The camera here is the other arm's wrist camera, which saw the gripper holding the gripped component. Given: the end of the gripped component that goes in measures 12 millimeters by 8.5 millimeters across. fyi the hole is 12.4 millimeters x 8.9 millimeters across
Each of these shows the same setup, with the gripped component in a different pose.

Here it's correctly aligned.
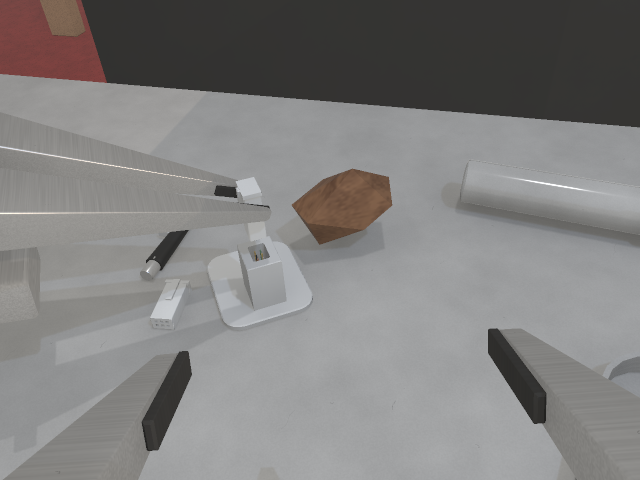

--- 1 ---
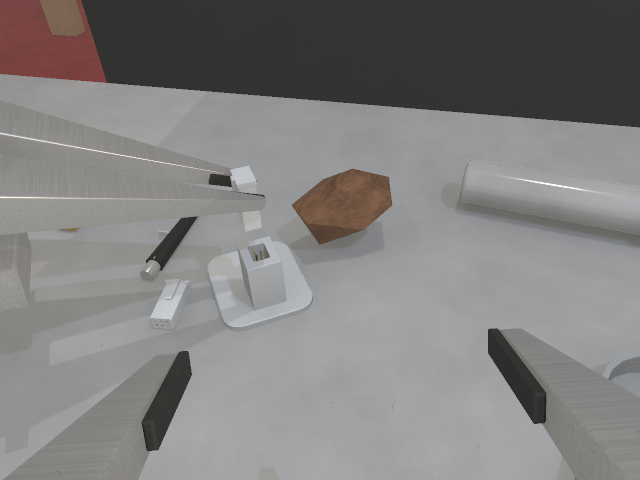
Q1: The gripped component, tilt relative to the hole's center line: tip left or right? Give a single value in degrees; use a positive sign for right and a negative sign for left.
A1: 0
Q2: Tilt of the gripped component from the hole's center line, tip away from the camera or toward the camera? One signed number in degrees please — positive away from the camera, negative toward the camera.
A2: 0
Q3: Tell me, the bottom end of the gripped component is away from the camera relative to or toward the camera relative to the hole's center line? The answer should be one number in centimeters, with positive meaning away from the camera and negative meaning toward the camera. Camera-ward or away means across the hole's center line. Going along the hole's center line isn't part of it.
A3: 0.0

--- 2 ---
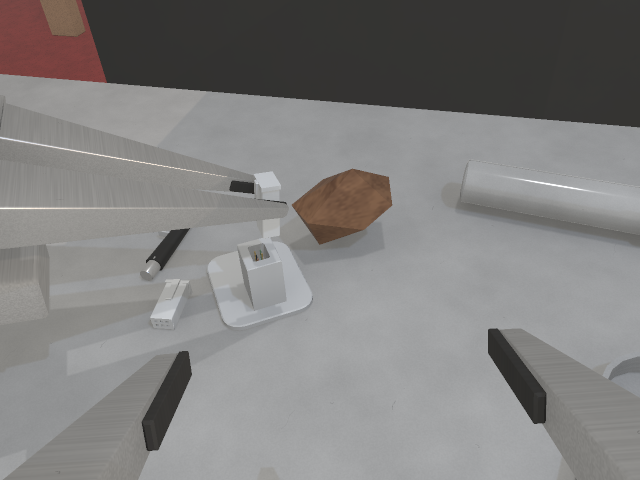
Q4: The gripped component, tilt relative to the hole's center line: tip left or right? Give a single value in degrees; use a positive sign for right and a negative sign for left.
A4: -5
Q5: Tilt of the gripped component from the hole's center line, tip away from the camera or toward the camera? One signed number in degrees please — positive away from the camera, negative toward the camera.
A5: -4
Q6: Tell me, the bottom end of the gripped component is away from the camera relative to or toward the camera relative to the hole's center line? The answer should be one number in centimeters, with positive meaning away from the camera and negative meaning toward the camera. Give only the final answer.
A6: -0.9
